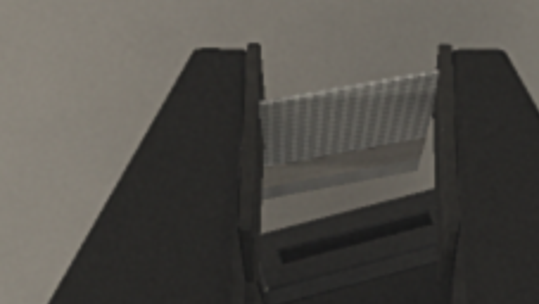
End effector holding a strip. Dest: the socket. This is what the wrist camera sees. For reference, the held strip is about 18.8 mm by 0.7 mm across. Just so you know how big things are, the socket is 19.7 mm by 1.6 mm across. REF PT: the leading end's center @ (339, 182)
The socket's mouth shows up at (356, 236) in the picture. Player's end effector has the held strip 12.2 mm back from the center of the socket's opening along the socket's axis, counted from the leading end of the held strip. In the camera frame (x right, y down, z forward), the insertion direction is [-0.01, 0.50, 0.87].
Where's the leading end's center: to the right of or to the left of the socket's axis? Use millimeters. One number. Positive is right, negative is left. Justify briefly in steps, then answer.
Leading end at (339, 182), socket at (356, 236)
Gap along the axis ≈ 12.2 mm
Pushed straight in, it lands at (338, 227)
Its miss has a component of 18.7 px left
Scale that way ≈ 7.96 px/mm
Offset = 18.7 / 7.96 = 2.3 mm
Answer: -2.3

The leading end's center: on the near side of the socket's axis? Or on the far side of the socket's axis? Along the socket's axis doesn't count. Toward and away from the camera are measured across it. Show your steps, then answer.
Leading end at (339, 182), socket at (356, 236)
Gap along the axis ≈ 12.2 mm
Pushed straight in, it lands at (338, 227)
Its miss has a component of 8.5 px to the far side
Scale that way ≈ 7.2 px/mm
Offset = 8.5 / 7.2 = 1.2 mm
Answer: far side

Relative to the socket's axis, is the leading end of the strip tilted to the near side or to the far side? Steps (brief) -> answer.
If it were straight, the strip would be seen about 28° from end-on
It's seen about 21° from end-on
Its rear end leans 28 - 21 = 7° to the near side, so its leading end points to the far side
Answer: far side

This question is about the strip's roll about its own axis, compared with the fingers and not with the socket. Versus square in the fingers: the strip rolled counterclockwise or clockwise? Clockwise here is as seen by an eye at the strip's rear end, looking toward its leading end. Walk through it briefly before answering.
Across its leading end, its midline runs from (262, 197) to (416, 168)
Square in the fingers, that would run from (260, 180) to (418, 184)
So it's rolled about 13° counterclockwise
Answer: counterclockwise

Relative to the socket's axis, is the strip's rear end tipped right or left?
right

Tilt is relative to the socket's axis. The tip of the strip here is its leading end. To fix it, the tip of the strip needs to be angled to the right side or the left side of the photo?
It needs to be angled to the right side.

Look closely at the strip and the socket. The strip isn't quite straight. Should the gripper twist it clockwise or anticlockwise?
anticlockwise

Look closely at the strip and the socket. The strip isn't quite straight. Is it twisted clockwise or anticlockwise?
clockwise

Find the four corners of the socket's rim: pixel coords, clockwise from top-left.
(279, 250), (429, 211), (433, 222), (282, 262)

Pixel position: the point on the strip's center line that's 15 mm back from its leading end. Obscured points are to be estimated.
(346, 133)

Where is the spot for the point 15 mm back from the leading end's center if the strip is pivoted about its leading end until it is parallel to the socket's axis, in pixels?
(341, 118)
